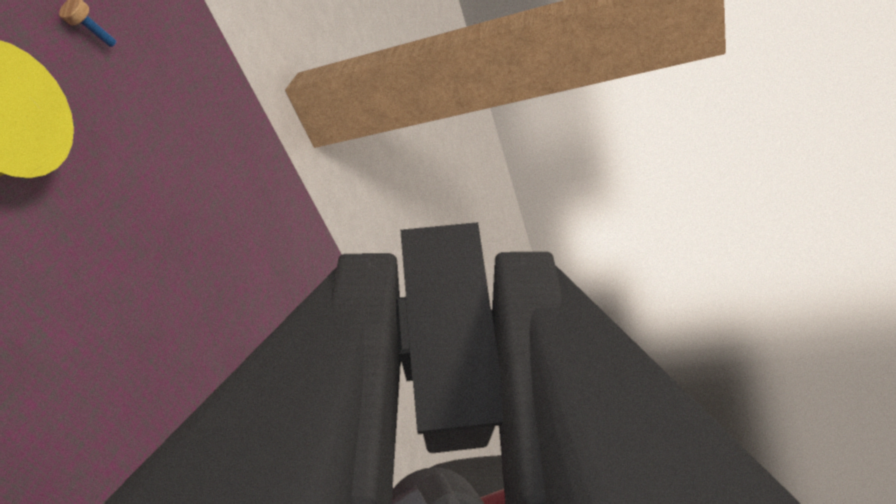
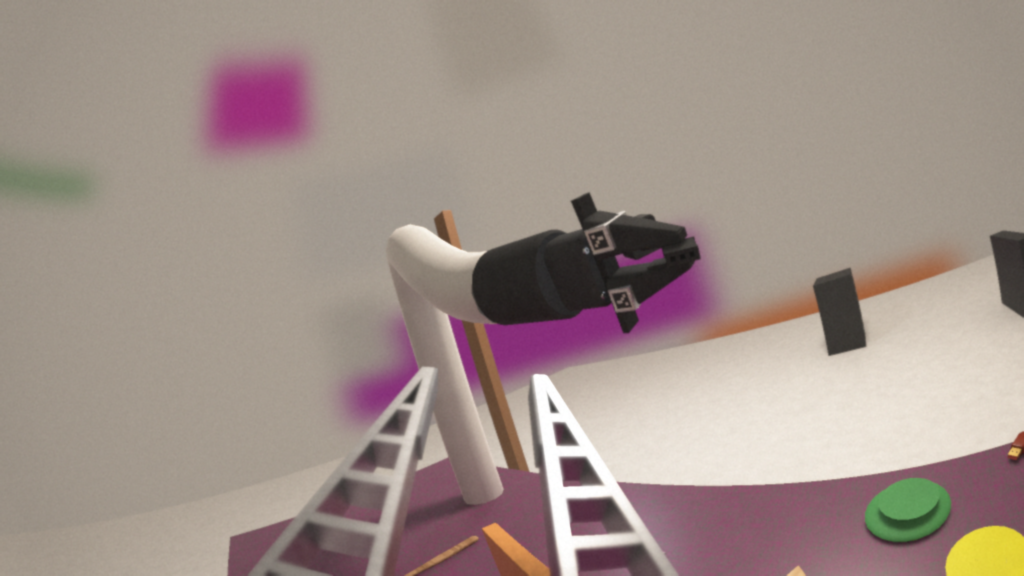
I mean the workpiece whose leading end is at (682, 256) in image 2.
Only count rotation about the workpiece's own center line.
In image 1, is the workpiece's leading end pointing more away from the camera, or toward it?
Away
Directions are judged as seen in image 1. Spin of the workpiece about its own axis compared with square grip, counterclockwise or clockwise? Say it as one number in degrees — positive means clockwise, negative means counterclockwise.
-5.5
